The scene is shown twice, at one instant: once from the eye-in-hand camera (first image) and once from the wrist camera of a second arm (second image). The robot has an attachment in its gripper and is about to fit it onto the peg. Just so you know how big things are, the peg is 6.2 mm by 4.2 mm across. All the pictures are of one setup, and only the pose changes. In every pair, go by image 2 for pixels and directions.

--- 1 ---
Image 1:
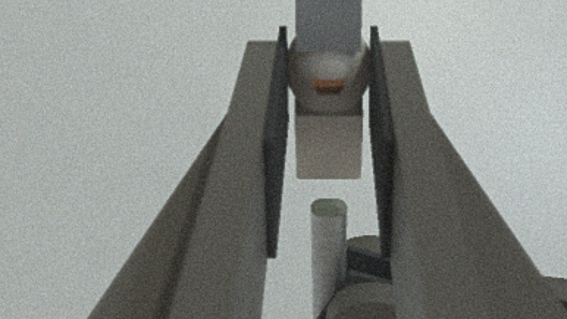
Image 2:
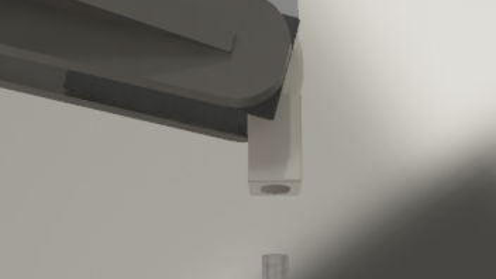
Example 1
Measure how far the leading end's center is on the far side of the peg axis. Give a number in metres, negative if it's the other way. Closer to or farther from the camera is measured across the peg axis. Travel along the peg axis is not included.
0.000

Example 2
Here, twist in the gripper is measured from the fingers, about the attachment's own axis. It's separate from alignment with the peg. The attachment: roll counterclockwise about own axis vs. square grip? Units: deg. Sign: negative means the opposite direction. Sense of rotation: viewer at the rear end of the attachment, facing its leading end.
0

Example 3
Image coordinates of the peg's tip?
(275, 256)

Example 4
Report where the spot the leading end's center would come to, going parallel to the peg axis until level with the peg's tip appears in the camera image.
(275, 256)

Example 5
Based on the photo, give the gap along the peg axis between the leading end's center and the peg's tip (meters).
0.011 m

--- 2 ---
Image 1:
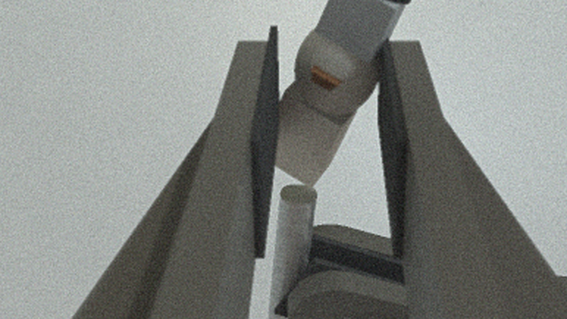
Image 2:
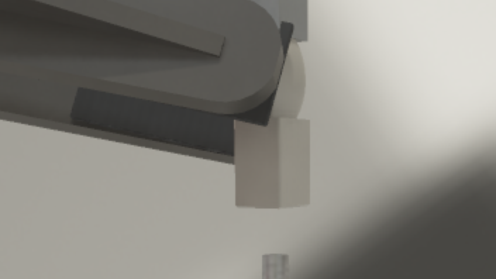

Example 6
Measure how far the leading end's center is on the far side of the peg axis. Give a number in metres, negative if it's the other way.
0.001

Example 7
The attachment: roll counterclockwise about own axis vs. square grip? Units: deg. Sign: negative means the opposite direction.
-25

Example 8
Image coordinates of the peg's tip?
(275, 256)

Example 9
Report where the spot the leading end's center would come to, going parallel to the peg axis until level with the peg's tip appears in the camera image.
(273, 257)

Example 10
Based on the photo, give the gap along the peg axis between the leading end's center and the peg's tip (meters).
0.008 m

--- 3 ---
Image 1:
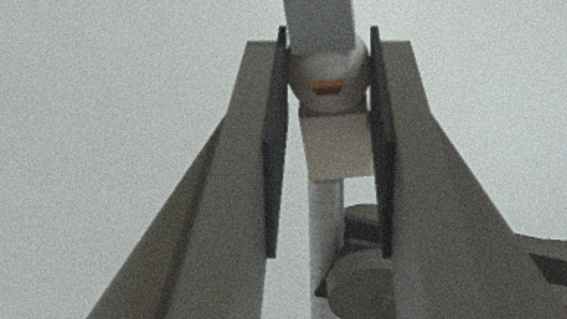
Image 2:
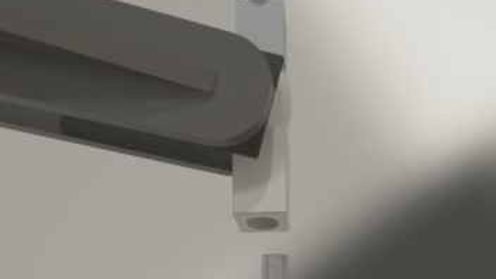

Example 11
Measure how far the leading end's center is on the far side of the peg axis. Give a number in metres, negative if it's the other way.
-0.002

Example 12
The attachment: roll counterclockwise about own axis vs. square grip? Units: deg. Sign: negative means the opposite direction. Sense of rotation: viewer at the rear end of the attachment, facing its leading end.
0

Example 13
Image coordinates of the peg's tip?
(275, 256)

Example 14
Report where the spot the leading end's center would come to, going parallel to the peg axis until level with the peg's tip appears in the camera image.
(262, 254)

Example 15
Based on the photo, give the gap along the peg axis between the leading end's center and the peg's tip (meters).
0.005 m

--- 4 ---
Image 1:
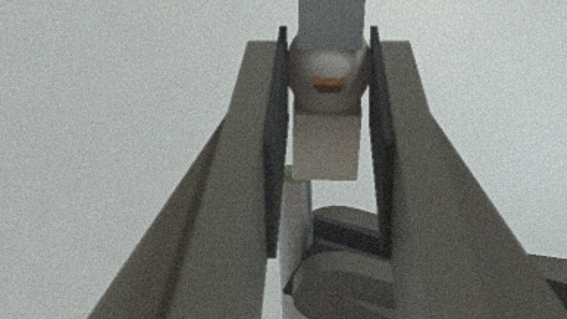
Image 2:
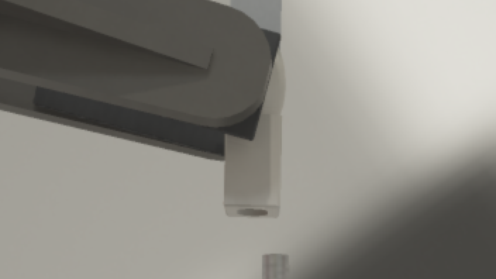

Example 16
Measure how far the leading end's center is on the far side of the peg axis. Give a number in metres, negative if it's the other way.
-0.005

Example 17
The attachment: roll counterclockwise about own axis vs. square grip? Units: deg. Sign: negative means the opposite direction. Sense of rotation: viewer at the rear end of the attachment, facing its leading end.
0

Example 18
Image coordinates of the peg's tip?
(275, 256)

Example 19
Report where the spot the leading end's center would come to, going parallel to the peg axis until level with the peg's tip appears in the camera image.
(252, 251)

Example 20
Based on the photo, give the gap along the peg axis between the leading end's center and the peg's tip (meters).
0.006 m
